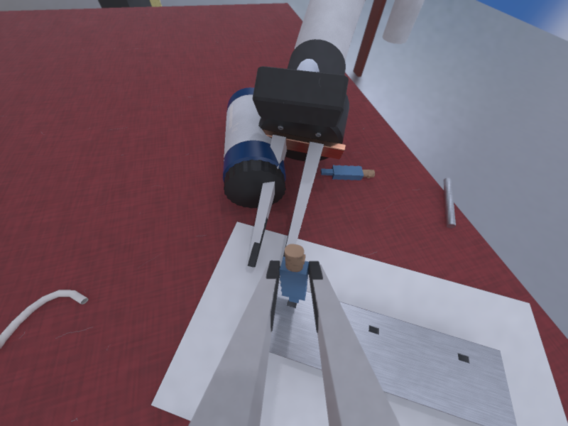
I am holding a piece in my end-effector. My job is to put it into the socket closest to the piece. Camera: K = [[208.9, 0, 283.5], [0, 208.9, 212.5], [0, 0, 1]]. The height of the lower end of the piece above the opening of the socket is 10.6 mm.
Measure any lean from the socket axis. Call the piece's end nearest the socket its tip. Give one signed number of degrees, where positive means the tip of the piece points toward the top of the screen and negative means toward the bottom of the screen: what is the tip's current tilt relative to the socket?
-11

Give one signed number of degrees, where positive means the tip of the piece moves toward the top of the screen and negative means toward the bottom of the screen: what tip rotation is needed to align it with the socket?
11

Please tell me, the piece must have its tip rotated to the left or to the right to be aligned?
To the left.

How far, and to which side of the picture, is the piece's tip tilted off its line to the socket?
5° to the right

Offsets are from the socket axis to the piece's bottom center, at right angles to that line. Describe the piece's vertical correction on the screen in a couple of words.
Move it down

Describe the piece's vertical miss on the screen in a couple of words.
Too far up

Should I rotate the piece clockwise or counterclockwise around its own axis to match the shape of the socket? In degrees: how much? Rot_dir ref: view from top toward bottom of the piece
Clockwise, 2°

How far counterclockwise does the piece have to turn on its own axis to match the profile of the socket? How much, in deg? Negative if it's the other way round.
-2

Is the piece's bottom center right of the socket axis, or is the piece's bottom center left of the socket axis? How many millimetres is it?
Right, 1.0 mm
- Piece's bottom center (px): [294, 299]
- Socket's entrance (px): [291, 304]
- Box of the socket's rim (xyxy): [286, 299, 296, 308]
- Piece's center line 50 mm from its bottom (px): [294, 263]
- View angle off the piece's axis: 20°
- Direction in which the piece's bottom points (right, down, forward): [0.04, 0.68, 0.73]
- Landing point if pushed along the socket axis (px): [293, 302]
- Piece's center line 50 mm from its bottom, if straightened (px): [303, 282]
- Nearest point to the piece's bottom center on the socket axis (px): [293, 301]
